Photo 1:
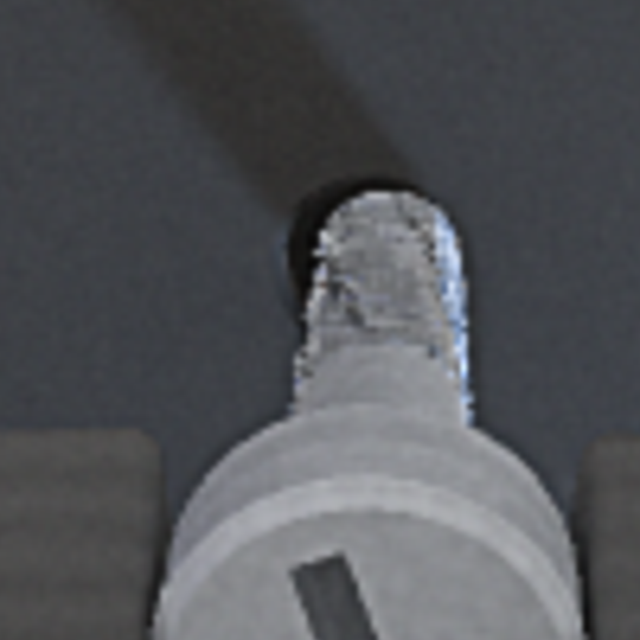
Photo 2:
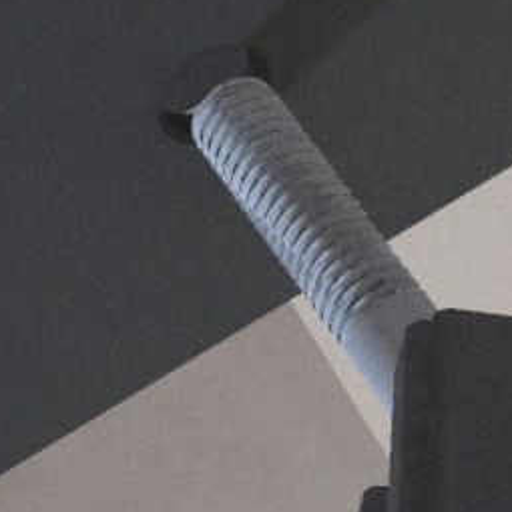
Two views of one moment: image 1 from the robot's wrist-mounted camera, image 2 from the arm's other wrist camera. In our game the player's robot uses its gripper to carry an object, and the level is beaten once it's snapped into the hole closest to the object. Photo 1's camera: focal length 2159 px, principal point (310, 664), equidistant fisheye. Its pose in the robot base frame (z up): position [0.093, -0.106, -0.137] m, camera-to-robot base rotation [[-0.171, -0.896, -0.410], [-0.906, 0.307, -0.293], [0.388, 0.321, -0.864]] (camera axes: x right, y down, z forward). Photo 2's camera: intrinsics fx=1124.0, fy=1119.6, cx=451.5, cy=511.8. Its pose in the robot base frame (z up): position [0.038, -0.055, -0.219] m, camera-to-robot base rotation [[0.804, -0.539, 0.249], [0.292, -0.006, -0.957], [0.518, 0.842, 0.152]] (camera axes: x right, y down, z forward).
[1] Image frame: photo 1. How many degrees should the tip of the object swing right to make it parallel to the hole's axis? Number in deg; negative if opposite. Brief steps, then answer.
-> Tip at (388, 257)
30 mm back along its center line: (378, 473)
If it were straight, that would be at (395, 487)
The difference has a component of 17.3 px left
At about 24.0 px/mm, that's 17.3 / 24.0 = 0.7 mm
Its tail end leans asin(0.7 / 30) = 1° that way, so its tip points right
Answer: -1
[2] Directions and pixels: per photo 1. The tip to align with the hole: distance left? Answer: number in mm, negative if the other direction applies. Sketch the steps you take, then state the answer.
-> Tip at (388, 257), hole at (366, 265)
Gap along the axis ≈ 1.2 mm
Pushed straight in, it lands at (388, 249)
Its miss has a component of 21.8 px right
Scale that way ≈ 18.18 px/mm
Offset = 21.8 / 18.18 = 1.2 mm
Answer: +1.2
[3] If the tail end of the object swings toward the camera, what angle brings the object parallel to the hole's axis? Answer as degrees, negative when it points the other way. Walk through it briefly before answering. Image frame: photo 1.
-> If it were straight, the object would be seen about 19° from end-on
It's seen about 17° from end-on
Its tail end leans 19 - 17 = 2° toward the camera, so its tip points away from the camera
Answer: -2
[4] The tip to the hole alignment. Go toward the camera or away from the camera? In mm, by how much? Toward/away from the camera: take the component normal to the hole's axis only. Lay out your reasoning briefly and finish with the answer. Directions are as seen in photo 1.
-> Photo 1: tip at (388, 257), hole at (366, 265)
Photo 2: tip at (232, 113), hole at (215, 95)
Let g be the gap along the axis, d the offset away from photo 1's camera, and s the offset to the right in photo 1
s ≈ 1.2 mm
In photo 1 it looks -0.5 mm out along the axis: 0.32 g + 0.95 d - 0.01 s = -0.5
In photo 2 it looks 1.9 mm out along the axis: 0.77 g - 0.26 d + 0.59 s = 1.9
Solving: g = 1.2 mm, d = -0.9 mm
Answer: away, 0.9 mm
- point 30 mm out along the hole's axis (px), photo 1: (367, 494)
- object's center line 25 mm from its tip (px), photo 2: (390, 329)
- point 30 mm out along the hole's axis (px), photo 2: (400, 369)
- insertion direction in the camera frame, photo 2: [-0.53, -0.80, 0.29]
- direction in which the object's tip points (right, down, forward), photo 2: [-0.55, -0.78, 0.30]
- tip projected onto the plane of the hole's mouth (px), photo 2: (225, 103)
